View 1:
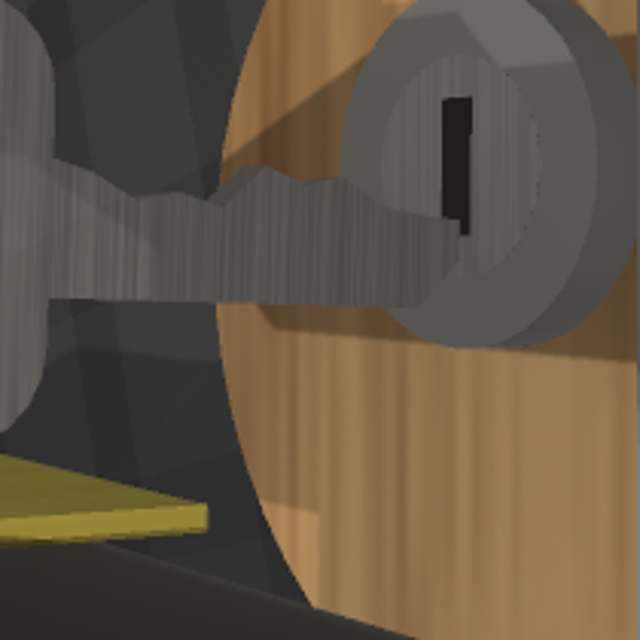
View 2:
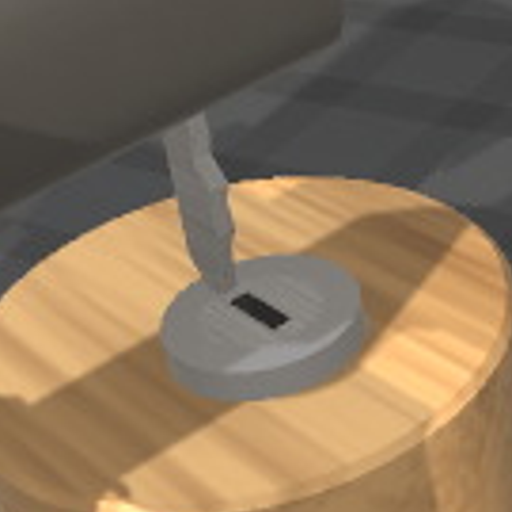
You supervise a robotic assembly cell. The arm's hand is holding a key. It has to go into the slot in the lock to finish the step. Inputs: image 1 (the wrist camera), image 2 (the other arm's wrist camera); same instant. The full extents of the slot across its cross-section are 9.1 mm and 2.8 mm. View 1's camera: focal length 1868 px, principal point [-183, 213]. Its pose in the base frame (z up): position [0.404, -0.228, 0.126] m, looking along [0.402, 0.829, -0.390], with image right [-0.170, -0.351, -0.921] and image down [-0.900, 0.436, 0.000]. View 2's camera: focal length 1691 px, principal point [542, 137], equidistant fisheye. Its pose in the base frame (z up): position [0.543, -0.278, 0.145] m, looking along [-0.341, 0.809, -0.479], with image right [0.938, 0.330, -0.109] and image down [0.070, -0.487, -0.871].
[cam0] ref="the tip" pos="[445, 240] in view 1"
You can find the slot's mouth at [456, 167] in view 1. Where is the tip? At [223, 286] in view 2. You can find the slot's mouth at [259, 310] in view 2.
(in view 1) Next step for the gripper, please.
Tilt the key's rear end 2.3° down in the image, pivoting on its tip. Move the key 5 mm up in the image and 1 mm farther from the camera. Then push it straight in.
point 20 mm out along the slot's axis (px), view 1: [199, 163]
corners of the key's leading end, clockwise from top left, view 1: [433, 220], [459, 220], [458, 261], [432, 260]
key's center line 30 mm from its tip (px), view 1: [37, 222]
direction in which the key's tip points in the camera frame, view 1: [0.92, 0.04, 0.39]
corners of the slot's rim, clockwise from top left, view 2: [227, 302], [246, 291], [292, 319], [273, 330]
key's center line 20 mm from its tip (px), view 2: [191, 137]
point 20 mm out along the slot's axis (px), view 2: [224, 159]
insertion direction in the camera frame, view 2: [0.11, 0.87, 0.48]
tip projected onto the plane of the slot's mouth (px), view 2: [226, 301]
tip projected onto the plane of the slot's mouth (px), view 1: [471, 240]
